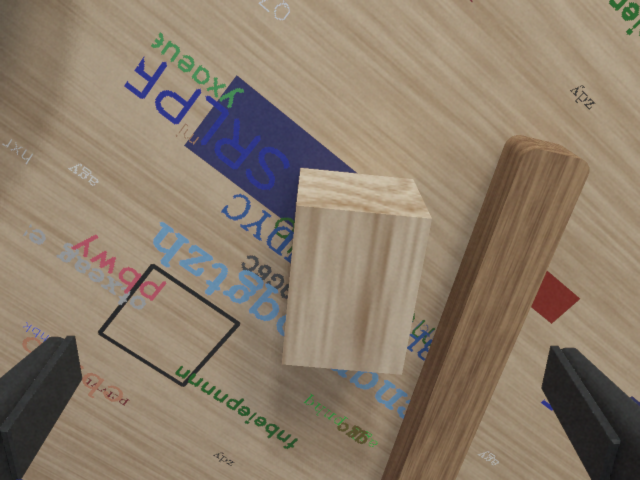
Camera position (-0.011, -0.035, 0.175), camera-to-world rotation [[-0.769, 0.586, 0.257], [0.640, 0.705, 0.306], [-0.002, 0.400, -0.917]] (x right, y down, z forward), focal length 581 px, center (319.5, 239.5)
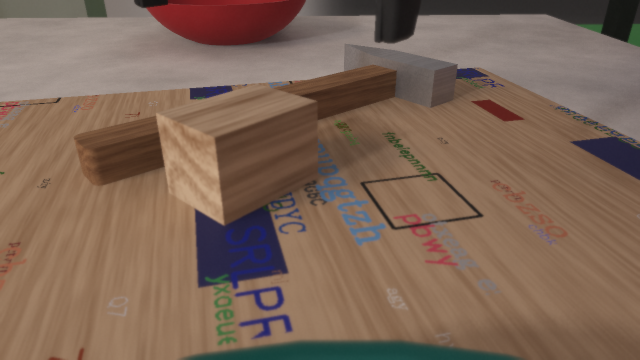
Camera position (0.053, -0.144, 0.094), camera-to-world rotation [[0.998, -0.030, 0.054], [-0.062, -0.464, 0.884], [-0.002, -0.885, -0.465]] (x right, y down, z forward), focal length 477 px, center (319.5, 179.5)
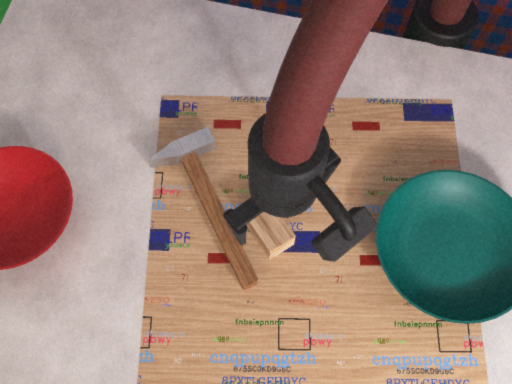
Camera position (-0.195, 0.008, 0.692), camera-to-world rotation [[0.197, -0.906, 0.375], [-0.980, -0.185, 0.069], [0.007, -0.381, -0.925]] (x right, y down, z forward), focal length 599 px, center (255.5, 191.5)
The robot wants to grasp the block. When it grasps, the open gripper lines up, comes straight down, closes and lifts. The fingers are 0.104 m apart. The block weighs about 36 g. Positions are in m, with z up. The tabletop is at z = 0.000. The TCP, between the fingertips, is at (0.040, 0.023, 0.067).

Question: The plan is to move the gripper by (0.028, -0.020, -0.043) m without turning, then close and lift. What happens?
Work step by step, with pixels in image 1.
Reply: Open fingertips: (20, 278) and (374, 286)
Their height above the table: 0.024 m
Way in: a finger hits the block at (383, 285).
Answer: A finger hits the block on the way in.
